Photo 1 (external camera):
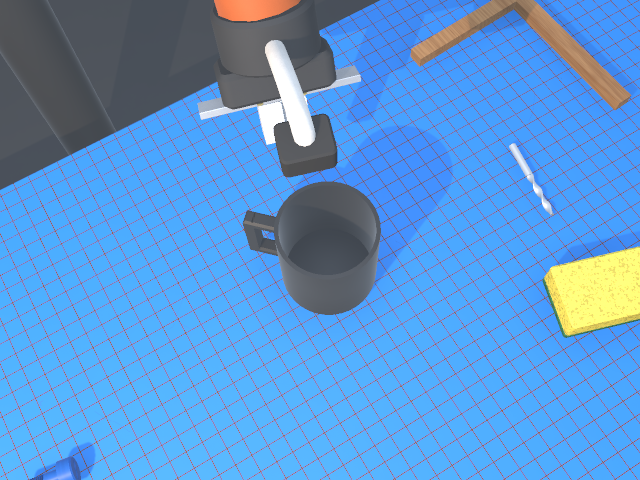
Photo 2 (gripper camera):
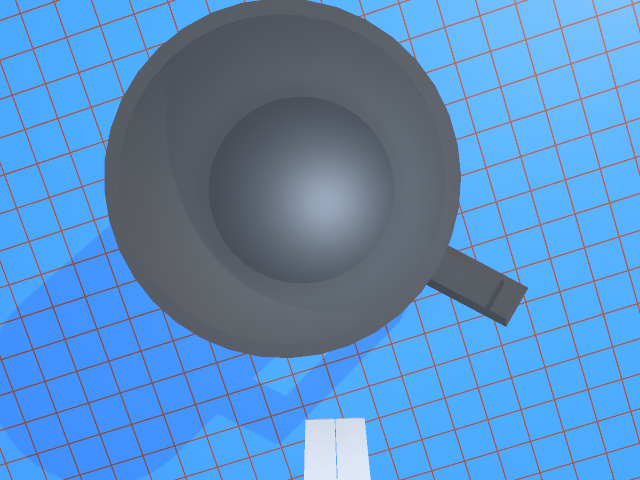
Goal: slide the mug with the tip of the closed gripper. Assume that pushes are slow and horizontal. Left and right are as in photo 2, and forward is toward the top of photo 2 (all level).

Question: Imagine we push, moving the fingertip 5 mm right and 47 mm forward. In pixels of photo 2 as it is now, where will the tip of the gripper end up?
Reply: [357, 258]

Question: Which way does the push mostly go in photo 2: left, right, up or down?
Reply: up

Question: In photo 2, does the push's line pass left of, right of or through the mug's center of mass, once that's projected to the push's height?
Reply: Right of it

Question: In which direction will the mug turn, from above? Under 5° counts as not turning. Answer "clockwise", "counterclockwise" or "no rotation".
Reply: counterclockwise
